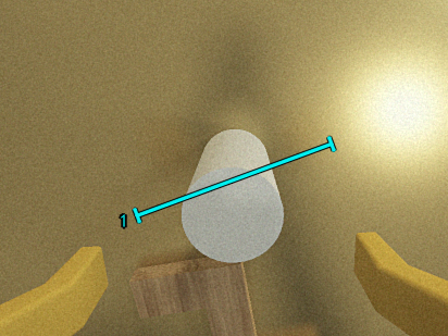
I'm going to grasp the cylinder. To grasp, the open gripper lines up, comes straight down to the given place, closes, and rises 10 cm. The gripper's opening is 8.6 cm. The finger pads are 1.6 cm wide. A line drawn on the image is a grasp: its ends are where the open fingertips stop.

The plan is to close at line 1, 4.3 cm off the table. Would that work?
Yes
